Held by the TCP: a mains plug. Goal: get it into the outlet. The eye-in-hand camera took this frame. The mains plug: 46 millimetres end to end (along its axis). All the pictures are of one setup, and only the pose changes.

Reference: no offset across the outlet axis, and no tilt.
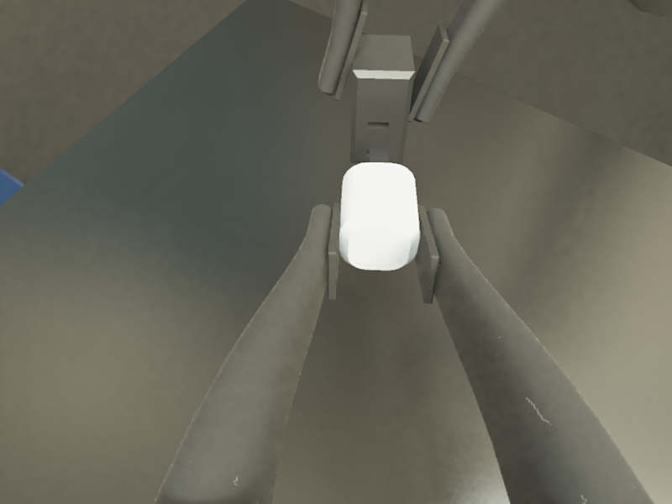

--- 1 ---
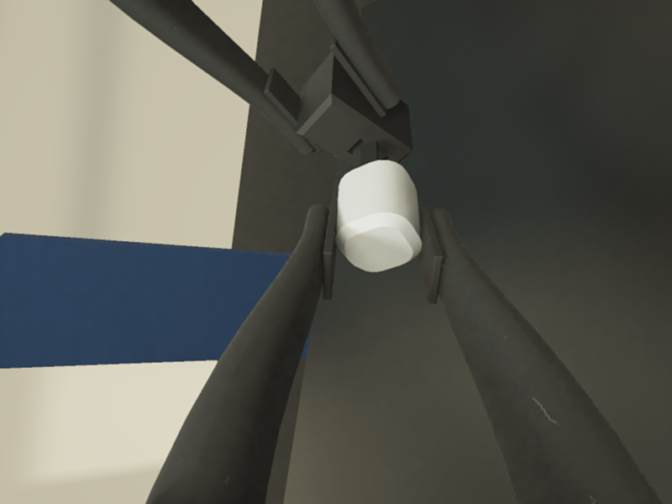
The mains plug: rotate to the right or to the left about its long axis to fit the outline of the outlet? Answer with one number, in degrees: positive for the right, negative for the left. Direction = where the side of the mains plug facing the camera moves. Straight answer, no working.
-22
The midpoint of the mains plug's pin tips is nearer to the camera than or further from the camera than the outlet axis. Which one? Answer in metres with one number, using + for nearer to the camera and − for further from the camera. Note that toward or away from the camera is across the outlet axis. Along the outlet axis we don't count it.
0.0027

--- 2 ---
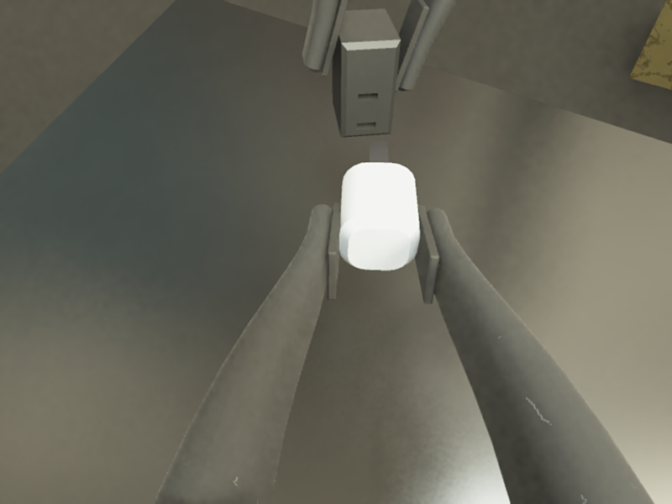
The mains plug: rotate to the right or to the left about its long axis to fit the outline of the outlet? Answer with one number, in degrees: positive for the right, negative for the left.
0
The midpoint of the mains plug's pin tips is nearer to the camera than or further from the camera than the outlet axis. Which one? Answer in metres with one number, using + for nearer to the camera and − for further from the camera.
-0.0041

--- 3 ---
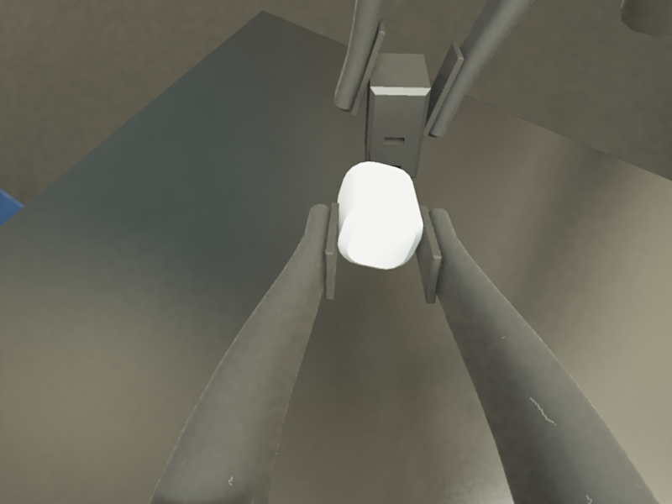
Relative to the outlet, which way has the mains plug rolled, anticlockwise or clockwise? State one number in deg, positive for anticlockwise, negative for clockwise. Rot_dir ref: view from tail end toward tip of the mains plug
-15
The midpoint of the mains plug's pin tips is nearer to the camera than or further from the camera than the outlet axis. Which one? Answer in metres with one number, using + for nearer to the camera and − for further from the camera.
0.0009

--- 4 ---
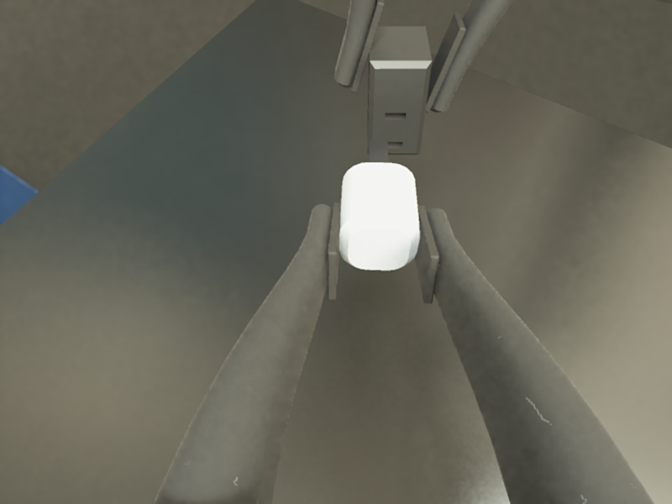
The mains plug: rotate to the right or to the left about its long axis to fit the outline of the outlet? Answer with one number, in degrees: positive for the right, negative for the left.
-2
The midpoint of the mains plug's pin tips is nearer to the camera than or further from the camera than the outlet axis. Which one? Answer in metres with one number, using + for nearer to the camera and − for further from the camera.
-0.0012

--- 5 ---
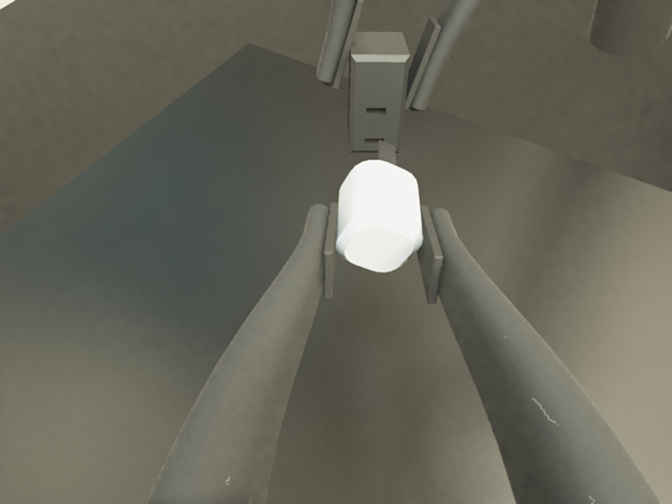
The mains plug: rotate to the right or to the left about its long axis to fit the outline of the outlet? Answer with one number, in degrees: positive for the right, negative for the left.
-26
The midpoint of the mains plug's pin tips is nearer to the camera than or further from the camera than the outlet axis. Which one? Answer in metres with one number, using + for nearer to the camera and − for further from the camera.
-0.0029

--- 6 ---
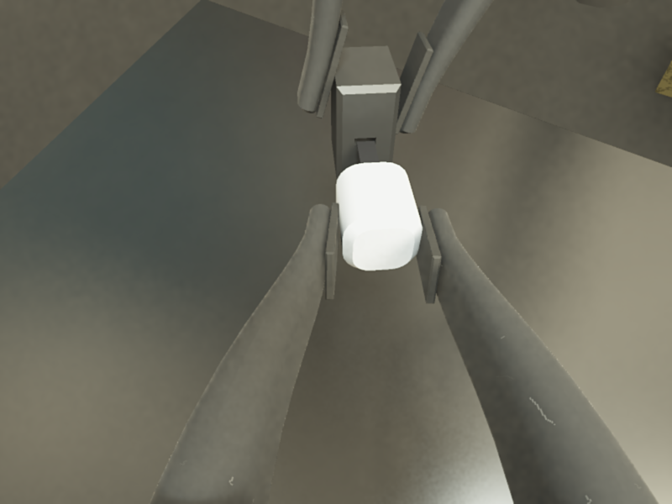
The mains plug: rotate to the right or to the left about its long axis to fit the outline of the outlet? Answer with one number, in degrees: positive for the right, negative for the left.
0
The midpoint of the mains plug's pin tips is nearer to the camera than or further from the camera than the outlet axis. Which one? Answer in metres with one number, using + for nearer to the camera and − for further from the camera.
-0.0003
